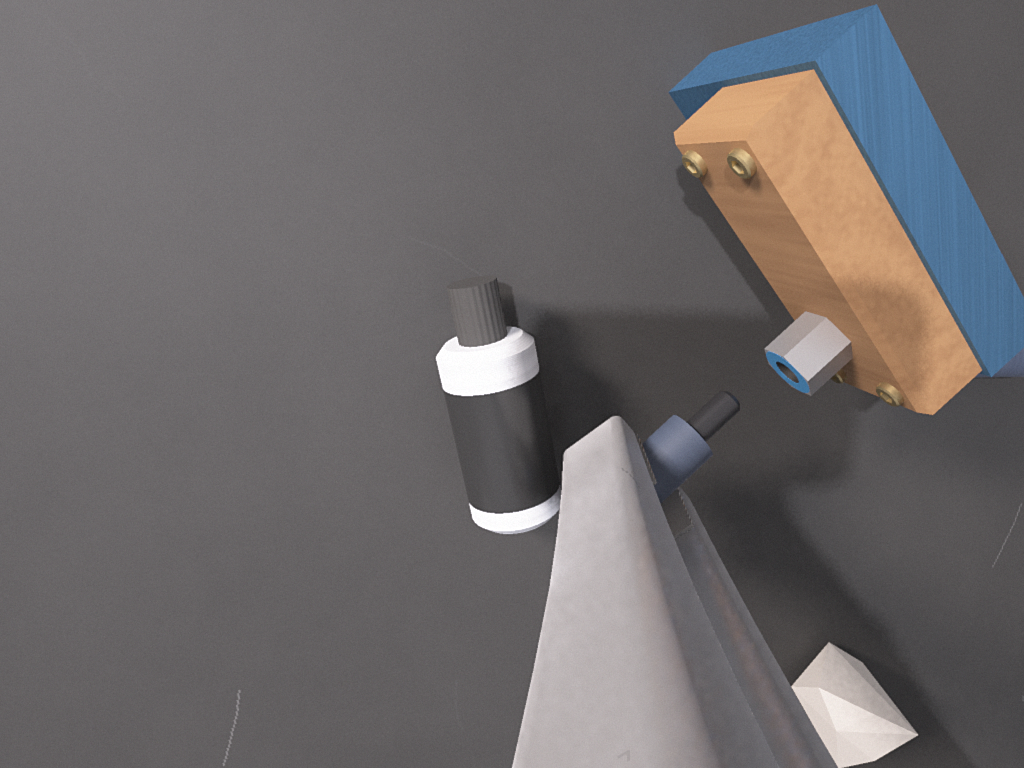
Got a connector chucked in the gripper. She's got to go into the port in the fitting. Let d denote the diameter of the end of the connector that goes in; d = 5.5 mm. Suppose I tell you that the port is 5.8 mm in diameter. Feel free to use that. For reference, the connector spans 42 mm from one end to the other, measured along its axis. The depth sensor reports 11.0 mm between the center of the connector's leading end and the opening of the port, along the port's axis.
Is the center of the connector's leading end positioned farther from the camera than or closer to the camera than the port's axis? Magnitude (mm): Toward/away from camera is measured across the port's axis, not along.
Farther, 1 mm
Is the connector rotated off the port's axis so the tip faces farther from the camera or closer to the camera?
Farther
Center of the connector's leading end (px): (732, 398)
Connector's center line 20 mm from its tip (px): (659, 465)
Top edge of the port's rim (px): (776, 361)
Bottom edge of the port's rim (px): (798, 382)
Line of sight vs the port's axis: 75°
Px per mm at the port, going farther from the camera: 1.4
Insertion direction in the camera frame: [0.74, -0.68, -0.01]
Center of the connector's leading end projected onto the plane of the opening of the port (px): (773, 360)
